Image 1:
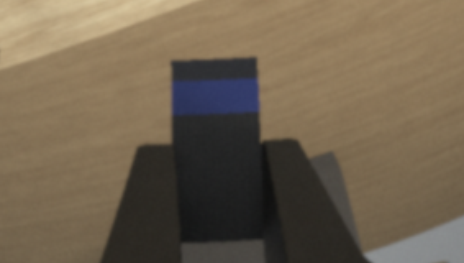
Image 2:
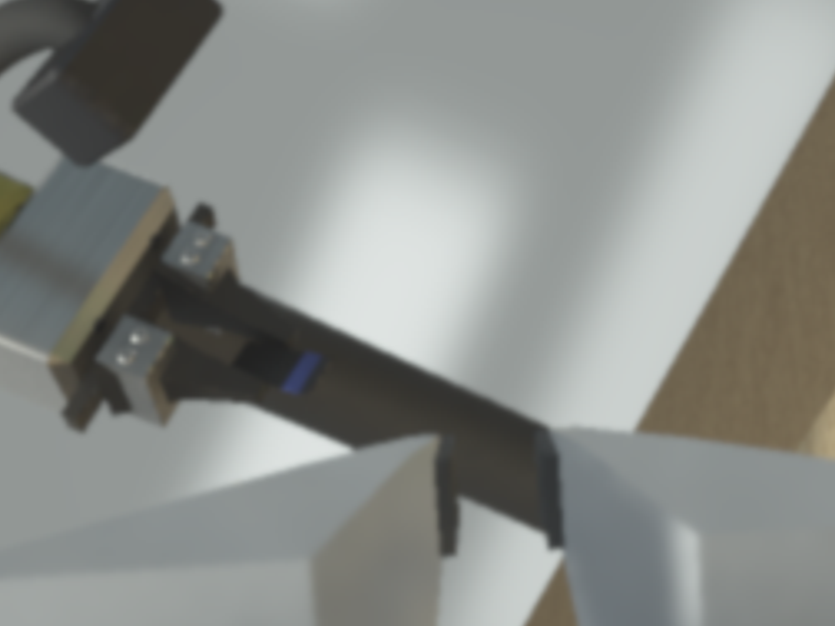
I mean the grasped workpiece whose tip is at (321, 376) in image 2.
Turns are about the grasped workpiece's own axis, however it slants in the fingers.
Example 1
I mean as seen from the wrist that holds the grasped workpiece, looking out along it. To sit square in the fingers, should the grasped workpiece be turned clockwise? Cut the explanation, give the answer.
yes
